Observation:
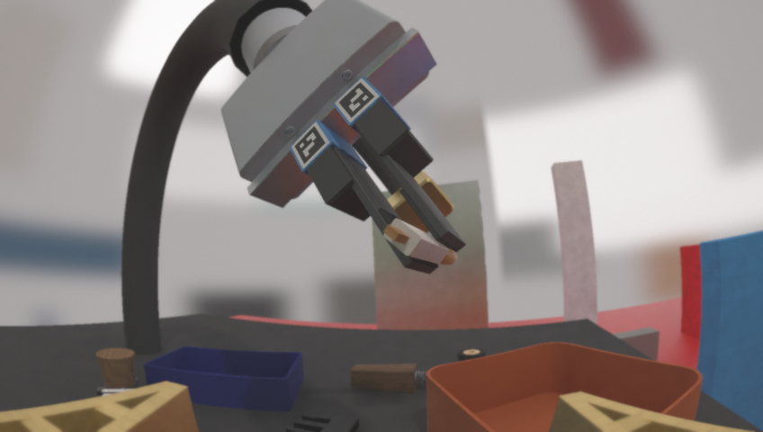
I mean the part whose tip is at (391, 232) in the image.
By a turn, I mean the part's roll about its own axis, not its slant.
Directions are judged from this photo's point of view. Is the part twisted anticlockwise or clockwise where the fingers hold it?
anticlockwise
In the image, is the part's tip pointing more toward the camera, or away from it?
toward
